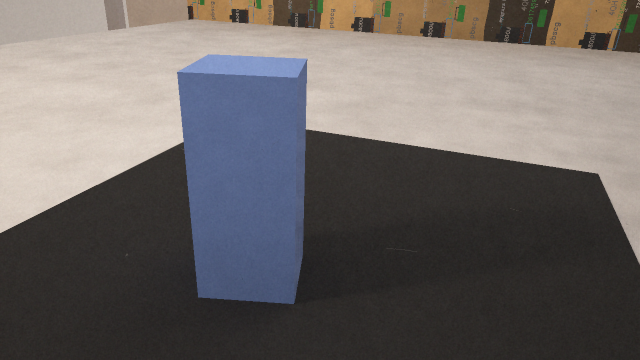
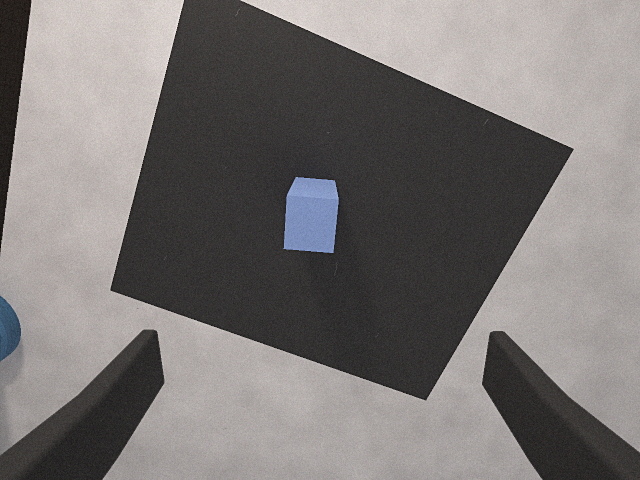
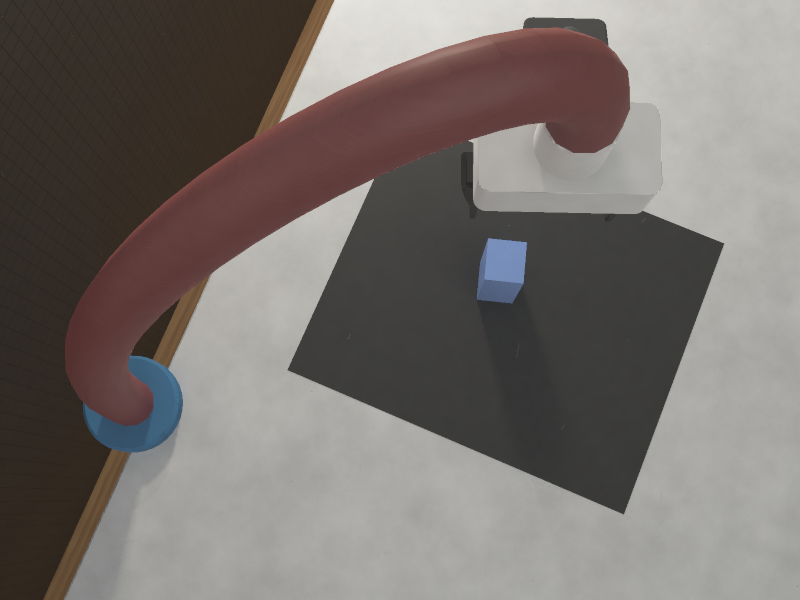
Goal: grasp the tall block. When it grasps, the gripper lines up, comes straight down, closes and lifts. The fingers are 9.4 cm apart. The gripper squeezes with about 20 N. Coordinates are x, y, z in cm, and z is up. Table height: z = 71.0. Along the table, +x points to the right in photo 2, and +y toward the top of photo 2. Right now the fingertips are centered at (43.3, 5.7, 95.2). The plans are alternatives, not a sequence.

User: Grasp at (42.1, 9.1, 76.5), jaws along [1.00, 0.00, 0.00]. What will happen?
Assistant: The fingers miss it, and close on air.

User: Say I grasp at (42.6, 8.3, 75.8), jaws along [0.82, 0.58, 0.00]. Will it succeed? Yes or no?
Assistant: No

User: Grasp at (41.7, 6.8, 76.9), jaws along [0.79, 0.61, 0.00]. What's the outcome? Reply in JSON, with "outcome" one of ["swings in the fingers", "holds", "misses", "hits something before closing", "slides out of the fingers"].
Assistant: {"outcome": "slides out of the fingers"}

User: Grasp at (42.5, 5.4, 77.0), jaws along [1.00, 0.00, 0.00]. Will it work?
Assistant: Yes.

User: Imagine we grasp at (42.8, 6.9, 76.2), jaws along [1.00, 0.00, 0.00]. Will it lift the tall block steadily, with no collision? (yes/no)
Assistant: yes

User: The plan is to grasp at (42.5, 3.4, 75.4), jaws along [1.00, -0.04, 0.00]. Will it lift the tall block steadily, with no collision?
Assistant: Yes.
